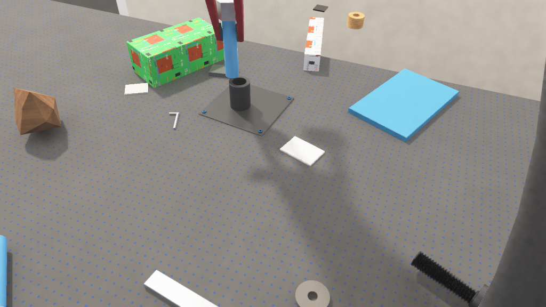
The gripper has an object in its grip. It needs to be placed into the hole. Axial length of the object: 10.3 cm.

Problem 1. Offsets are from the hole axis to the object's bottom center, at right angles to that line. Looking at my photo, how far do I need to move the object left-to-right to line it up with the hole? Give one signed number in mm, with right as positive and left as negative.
+8.7 mm
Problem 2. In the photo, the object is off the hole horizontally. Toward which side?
The left side
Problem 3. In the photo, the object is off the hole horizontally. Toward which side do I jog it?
The right side
